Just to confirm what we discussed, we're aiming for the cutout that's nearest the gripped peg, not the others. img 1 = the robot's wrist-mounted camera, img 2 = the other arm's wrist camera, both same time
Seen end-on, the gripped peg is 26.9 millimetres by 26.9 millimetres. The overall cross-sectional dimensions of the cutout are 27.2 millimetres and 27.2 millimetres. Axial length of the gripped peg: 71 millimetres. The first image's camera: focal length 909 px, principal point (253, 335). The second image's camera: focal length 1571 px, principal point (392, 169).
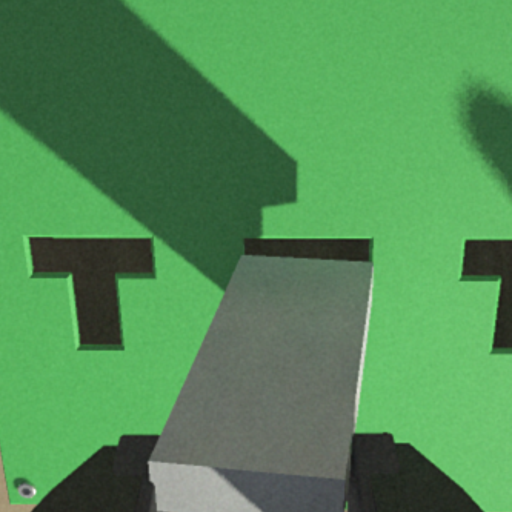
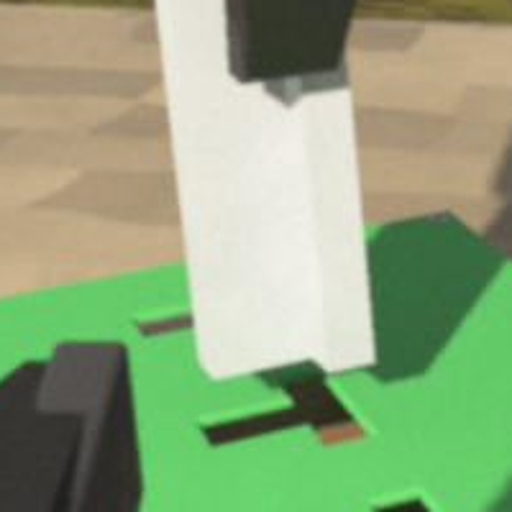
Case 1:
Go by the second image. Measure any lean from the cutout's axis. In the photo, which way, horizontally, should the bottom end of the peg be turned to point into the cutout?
Left
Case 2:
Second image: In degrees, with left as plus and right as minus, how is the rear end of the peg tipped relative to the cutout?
+2°
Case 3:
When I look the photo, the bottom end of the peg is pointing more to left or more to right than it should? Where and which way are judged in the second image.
right
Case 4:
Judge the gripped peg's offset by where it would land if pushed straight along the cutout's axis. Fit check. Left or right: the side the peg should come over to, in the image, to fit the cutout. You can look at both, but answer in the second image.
Left
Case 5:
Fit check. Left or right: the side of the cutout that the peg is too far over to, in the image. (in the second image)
Right
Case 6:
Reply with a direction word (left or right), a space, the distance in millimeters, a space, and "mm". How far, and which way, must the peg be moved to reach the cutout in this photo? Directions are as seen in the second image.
left 1.0 mm
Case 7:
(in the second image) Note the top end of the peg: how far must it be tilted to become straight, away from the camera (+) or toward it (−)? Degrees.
-7°
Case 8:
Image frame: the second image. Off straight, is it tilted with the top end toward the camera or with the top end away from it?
Top away
